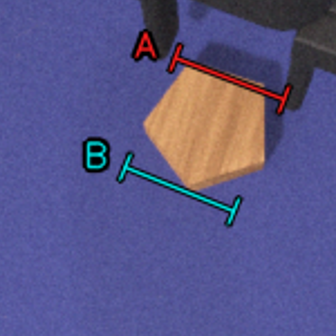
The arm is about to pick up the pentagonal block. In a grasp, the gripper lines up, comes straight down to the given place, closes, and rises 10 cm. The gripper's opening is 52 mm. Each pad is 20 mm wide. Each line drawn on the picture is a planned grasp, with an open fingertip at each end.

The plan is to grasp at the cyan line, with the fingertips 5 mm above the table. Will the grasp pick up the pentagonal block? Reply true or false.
false
